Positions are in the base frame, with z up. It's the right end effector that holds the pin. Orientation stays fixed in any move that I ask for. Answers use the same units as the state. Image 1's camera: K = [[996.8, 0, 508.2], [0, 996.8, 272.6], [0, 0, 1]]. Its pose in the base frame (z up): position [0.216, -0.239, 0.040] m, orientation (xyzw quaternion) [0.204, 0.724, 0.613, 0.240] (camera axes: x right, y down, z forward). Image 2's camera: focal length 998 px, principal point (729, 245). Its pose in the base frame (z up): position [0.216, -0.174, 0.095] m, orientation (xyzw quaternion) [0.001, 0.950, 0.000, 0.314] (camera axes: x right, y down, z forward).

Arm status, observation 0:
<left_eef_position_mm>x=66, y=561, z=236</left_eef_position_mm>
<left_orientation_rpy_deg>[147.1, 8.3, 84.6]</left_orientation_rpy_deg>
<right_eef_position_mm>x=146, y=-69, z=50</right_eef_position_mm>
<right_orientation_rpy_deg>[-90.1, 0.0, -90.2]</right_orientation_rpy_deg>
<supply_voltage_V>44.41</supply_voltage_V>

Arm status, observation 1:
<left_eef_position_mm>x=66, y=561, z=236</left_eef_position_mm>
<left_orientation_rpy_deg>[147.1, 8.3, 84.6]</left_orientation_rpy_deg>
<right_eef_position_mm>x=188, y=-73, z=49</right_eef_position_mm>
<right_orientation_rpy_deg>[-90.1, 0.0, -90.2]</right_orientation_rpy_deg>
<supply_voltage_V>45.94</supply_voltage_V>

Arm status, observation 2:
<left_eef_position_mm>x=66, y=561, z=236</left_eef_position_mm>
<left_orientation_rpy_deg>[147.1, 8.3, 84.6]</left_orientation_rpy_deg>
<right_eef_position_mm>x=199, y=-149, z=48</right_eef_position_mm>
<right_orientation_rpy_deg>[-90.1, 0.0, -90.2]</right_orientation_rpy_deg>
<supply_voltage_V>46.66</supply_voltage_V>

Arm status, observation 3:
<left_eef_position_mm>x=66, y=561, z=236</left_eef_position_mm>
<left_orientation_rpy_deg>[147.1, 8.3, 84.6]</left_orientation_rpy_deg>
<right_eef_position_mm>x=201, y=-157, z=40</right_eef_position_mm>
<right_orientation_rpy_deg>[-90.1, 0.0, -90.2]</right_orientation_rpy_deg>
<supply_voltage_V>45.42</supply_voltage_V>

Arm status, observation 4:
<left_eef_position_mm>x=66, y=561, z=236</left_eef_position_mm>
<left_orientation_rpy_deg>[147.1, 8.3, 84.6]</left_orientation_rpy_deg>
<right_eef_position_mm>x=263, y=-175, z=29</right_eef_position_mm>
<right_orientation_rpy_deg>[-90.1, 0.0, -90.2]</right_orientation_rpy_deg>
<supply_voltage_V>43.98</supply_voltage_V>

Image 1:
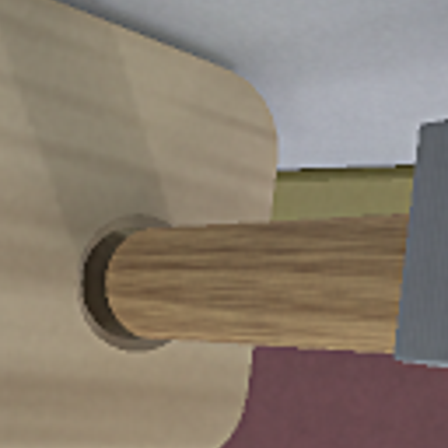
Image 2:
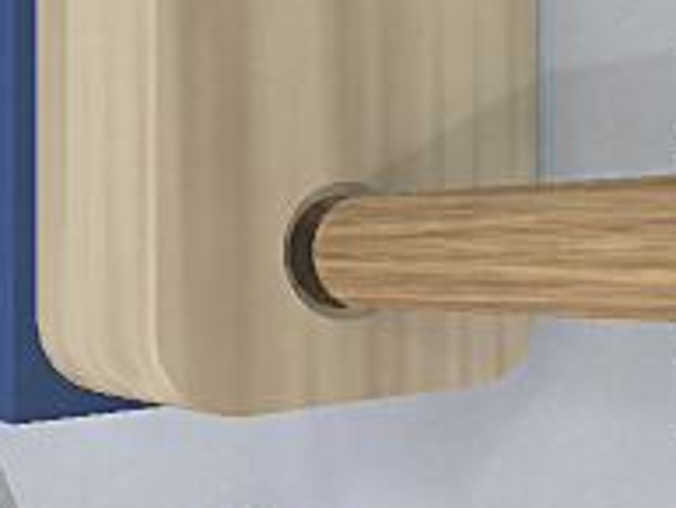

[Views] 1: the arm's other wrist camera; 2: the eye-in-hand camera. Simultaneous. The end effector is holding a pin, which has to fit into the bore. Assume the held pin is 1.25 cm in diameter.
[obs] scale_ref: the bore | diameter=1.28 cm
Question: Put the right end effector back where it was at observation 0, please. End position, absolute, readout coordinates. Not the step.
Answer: x=146, y=-69, z=50
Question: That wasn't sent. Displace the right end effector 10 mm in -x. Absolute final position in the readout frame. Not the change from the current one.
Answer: x=253, y=-175, z=29
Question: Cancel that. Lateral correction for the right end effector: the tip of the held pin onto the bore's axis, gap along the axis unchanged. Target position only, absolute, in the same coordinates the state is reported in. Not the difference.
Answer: x=263, y=-175, z=29
